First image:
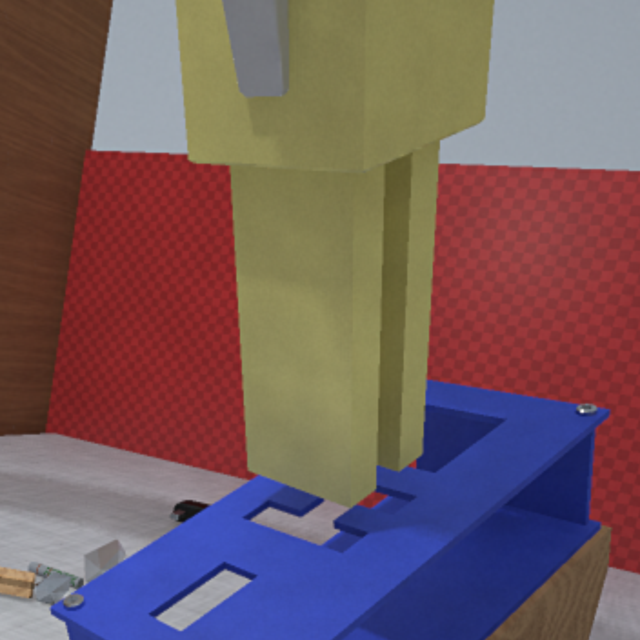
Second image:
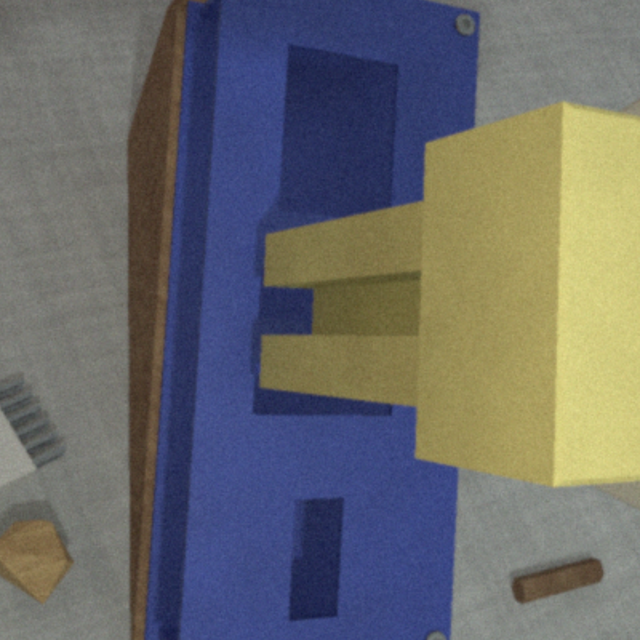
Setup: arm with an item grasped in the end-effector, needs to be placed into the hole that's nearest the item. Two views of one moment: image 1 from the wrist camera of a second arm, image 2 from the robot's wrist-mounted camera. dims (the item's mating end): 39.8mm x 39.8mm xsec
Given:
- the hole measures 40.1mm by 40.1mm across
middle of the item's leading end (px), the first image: (334, 462)
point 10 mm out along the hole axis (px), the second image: (340, 343)
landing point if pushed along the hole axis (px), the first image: (336, 494)
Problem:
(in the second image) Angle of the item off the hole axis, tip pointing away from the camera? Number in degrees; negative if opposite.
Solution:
-4.7
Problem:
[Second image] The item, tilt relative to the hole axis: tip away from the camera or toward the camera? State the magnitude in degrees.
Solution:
toward, 4.7 deg
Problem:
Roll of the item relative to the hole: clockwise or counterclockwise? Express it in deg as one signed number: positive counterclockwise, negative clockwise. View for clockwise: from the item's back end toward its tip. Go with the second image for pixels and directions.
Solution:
1.2
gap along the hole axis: 12.2 mm
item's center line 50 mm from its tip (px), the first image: (333, 319)
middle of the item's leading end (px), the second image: (335, 313)
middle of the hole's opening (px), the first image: (328, 507)
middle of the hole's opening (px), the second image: (328, 343)
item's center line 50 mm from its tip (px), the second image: (422, 310)
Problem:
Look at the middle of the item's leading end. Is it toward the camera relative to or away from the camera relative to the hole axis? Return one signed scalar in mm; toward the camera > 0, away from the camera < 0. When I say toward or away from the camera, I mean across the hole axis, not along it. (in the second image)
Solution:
2.1
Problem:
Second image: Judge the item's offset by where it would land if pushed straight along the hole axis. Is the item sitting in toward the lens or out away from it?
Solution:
in
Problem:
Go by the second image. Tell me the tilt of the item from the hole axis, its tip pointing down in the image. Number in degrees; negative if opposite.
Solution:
-0.4
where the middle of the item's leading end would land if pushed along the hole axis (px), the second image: (320, 314)
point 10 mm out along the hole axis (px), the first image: (326, 480)
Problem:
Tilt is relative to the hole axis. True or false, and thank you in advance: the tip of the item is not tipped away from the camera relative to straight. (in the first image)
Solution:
False
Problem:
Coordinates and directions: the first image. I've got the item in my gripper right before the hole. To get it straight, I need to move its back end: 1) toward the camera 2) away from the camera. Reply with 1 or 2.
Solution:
2
